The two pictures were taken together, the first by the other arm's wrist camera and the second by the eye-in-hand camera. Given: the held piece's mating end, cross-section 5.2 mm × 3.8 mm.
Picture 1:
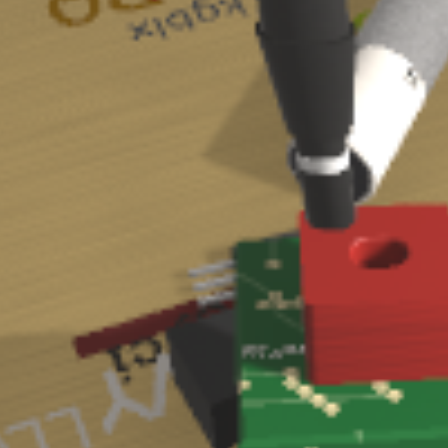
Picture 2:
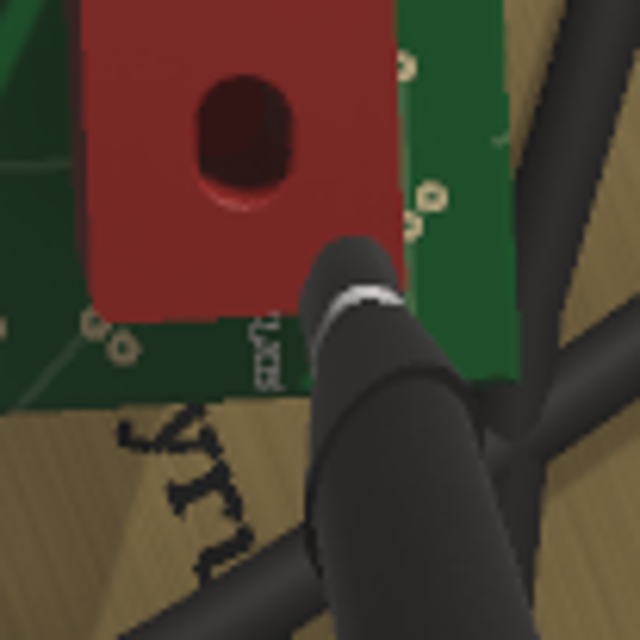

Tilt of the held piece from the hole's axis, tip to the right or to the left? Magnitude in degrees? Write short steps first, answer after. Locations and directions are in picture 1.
Tip at [331, 219]
20 mm back along its center line: [307, 46]
If it were straight, that would be at [327, 52]
The difference has a component of 19.5 px to the left
At about 10.97 px/mm, that's 19.5 / 10.97 = 1.8 mm
Its back end leans asin(1.8 / 20) = 5° that way, so its tip points to the right
=> right, 5°
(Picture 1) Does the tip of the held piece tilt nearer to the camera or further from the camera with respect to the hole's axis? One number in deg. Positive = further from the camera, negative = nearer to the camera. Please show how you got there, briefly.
If it were straight, the held piece would be seen about 49° from end-on
It's seen about 53° from end-on
Its back end leans 53 - 49 = 4° further from the camera, so its tip points nearer to the camera
=> -4
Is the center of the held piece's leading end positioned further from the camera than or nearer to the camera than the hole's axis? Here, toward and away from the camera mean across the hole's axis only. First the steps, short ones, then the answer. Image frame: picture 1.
Picture 1: tip at [331, 219], hole at [379, 252]
Picture 2: tip at [346, 288], hole at [243, 142]
Let g be the gap along the axis, d the offset away from picture 1's camera, and s the offset to the right in picture 1
s ≈ -4.9 mm
In picture 1 it looks 3.2 mm out along the axis: 0.74 g + 0.67 d + 0.01 s = 3.2
In picture 2 it looks 0.8 mm across the axis (right is positive): -0.86 d + 0.52 s = 0.8
Solving: g = 7.9 mm, d = -3.9 mm
=> nearer
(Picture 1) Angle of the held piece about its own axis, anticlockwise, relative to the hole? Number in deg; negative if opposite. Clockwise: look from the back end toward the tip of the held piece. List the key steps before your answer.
Across its tip, its midline runs from [307, 215] to [355, 223]
Matched to the hole, that would run from [305, 222] to [356, 216]
So it's rolled about 26° clockwise
=> -26
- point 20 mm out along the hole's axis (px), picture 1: [379, 97]
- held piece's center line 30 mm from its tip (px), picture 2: [416, 570]
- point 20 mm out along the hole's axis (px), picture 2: [300, 242]
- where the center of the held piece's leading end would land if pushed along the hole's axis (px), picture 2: [321, 246]
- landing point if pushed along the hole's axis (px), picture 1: [332, 277]
